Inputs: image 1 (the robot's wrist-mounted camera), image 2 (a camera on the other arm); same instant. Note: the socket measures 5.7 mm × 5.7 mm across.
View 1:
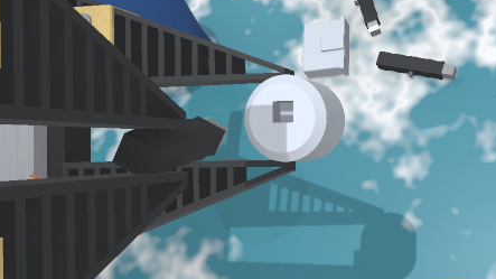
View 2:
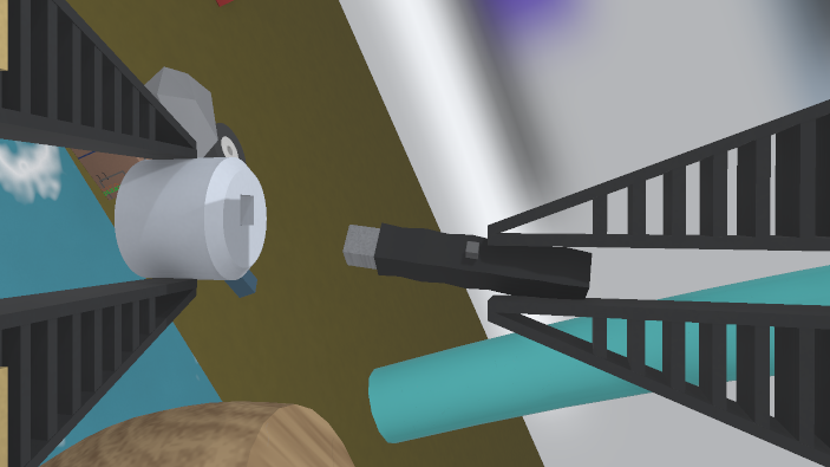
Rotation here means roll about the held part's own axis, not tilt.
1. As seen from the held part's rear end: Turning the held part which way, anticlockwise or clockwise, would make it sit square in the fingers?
Anticlockwise
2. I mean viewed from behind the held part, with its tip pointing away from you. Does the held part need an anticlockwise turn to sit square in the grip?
Yes
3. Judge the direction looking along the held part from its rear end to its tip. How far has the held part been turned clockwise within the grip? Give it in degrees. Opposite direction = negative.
28.8
